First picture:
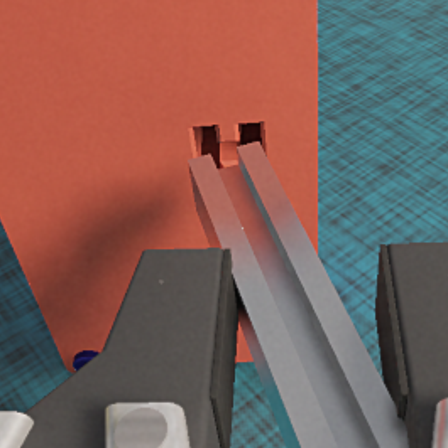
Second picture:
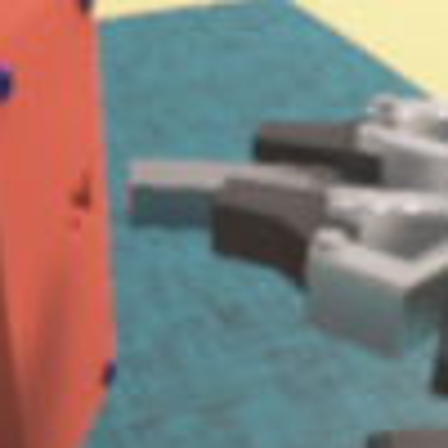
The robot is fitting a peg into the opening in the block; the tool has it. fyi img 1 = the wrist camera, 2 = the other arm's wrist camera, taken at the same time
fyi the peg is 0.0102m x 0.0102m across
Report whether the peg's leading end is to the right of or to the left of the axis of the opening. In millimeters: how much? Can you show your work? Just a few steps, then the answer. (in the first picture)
Tip at [226, 175], opening at [229, 153]
Gap along the axis ≈ 10.3 mm
Pushed straight in, it lands at [225, 132]
Its miss has a component of 3.8 px to the left
Scale that way ≈ 6.44 px/mm
Offset = 3.8 / 6.44 = 0.6 mm
Answer: left, 0.6 mm
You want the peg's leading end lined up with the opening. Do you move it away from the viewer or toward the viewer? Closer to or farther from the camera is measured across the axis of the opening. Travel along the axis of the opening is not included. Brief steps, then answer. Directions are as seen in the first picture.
The first picture: tip at [226, 175], opening at [229, 153]
The second picture: tip at [128, 192], opening at [81, 204]
Let g be the gap along the axis, d the offset away from the first picture's camera, and s the offset to the right in the first picture
s ≈ -0.6 mm
In the first picture it looks 3.2 mm out along the axis: 0.63 g + 0.78 d = 3.2
In the second picture it looks 9.0 mm out along the axis: 0.95 g + 0.15 d + 0.28 s = 9.0
Solving: g = 10.3 mm, d = -4.2 mm
Answer: away
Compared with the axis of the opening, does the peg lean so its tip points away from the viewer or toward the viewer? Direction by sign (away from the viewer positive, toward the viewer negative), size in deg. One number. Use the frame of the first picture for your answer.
-3
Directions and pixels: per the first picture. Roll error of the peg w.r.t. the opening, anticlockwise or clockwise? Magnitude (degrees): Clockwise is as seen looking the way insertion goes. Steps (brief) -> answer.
Across its tip, its midline runs from [191, 185] to [260, 166]
Matched to the opening, that would run from [191, 184] to [260, 166]
So it's rolled about 0°
Answer: 0 degrees
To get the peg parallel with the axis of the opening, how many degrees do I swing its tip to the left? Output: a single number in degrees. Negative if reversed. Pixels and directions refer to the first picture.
-16
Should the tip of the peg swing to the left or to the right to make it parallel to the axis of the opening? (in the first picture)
right
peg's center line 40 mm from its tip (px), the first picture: [337, 426]
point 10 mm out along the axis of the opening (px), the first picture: [230, 196]
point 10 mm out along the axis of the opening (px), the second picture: [128, 210]
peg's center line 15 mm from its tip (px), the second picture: [203, 196]
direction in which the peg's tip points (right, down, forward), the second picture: [-1.00, -0.05, 0.08]
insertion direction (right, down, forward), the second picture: [-0.93, -0.17, 0.33]
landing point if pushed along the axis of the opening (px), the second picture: [79, 186]
